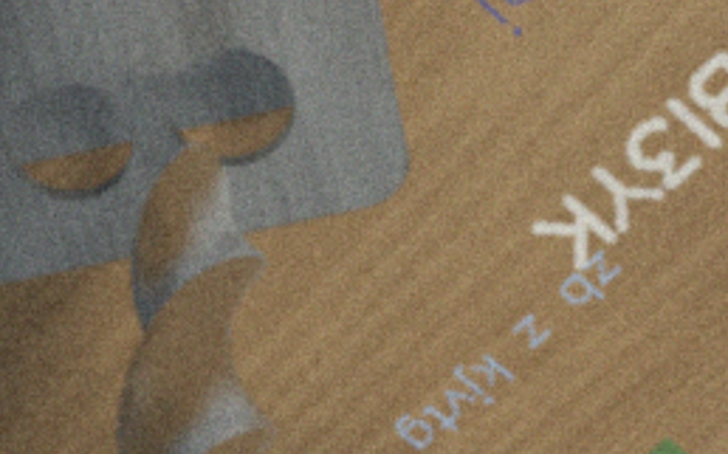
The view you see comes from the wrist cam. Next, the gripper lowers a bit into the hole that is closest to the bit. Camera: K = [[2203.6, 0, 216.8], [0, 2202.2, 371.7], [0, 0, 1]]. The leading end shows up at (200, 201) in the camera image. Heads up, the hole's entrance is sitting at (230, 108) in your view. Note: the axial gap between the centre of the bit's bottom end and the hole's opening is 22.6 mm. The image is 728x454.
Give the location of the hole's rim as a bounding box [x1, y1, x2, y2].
[166, 47, 295, 166]
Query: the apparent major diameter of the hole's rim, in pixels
129
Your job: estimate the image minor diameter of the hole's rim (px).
118
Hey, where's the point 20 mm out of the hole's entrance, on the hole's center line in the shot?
(232, 188)
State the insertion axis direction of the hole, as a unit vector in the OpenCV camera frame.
[0.00, -0.51, 0.86]
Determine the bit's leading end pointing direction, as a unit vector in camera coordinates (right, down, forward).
[0.00, -0.45, 0.89]
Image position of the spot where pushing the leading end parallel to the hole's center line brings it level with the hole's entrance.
(201, 108)
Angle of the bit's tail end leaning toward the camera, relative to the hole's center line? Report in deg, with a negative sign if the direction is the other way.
+3
